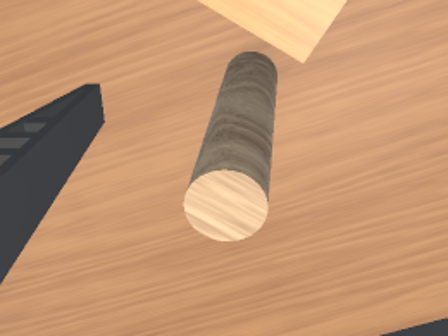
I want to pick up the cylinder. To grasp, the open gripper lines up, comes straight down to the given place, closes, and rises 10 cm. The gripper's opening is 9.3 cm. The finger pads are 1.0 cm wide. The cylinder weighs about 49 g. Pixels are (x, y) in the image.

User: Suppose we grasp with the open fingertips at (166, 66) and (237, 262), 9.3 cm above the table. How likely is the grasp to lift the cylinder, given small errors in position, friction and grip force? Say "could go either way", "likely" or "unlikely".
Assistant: could go either way
